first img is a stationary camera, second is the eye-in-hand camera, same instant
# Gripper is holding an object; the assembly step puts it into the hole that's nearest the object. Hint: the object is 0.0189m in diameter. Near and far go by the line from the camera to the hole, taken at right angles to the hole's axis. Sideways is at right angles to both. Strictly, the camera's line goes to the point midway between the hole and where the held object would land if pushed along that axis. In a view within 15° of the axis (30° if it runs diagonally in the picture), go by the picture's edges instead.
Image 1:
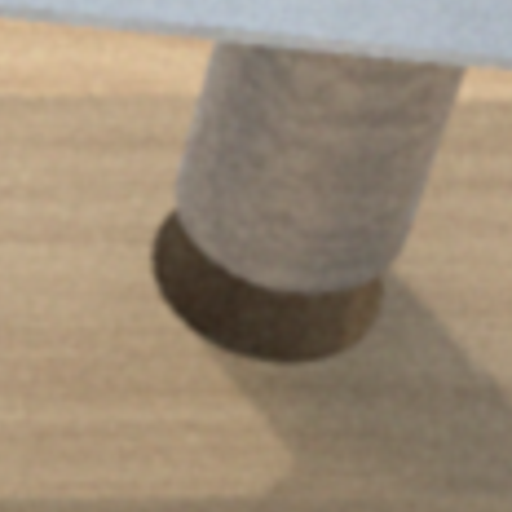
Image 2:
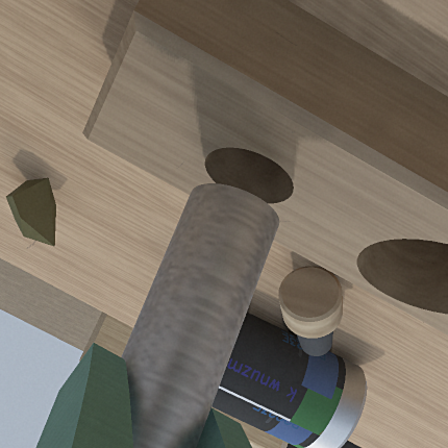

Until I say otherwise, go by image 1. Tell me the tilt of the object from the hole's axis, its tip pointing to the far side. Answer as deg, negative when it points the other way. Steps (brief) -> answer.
If it were straight, the object would be seen about 45° from end-on
It's seen about 46° from end-on
Its tail end leans 46 - 45 = 1° to the far side, so its tip points to the near side
=> -1
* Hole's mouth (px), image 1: [267, 273]
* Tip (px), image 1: [292, 204]
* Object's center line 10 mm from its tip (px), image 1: [320, 115]
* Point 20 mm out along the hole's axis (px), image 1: [331, 102]
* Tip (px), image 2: [234, 209]
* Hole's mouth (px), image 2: [248, 176]
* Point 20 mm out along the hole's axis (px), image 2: [213, 259]
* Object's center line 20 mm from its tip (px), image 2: [199, 297]
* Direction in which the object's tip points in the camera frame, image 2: [0.38, -0.88, 0.28]
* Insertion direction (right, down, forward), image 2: [0.40, -0.86, 0.31]
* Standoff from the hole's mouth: 8.1 mm
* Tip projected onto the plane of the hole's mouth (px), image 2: [247, 177]
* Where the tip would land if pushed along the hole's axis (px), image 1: [267, 271]

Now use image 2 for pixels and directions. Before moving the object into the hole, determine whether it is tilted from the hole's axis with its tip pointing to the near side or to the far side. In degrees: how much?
2 deg to the near side

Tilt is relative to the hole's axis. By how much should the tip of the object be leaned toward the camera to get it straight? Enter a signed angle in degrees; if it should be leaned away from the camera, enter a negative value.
-2°
